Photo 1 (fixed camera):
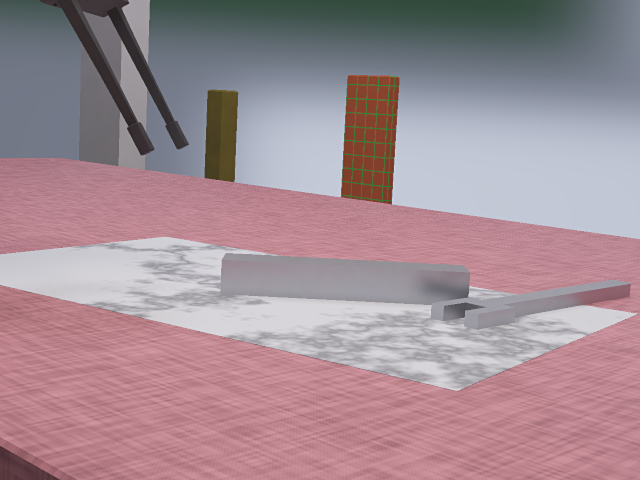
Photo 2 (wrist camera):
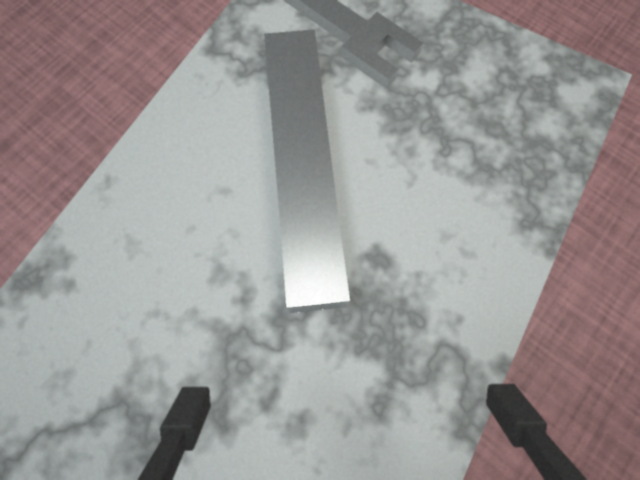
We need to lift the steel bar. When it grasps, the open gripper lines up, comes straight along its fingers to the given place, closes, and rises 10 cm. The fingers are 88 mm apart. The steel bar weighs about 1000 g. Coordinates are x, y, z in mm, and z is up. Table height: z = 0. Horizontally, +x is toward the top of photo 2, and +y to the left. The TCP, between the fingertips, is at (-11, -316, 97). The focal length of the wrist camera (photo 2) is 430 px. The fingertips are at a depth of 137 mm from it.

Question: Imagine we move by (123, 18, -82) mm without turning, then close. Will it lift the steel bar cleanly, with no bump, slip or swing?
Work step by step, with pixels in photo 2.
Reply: Open fingertips: (228, 166) and (378, 166)
Their height above the table: 15 mm
Way in: clear.
The fingers overlap it by 12 mm from their tips.
Width at the pads: 32 mm
Once gripped, the pads press on it about 5° from head-on.
Weight: about 1000 g
Center of mass: (303, 163)
The pads can hold that.
Answer: Yes.

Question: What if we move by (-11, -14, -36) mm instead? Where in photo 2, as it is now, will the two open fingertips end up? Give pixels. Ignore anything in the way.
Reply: (265, 422) and (489, 420)

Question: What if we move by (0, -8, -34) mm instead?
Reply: (251, 391) and (473, 389)

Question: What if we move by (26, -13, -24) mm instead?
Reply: (264, 322) and (489, 320)

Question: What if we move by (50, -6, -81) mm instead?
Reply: (265, 289) and (430, 288)

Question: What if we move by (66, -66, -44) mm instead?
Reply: (386, 240) and (575, 238)

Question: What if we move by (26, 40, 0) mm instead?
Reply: (96, 315) and (358, 313)

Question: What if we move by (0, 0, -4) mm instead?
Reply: (213, 396) and (481, 394)

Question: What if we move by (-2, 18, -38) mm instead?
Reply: (189, 396) and (407, 394)
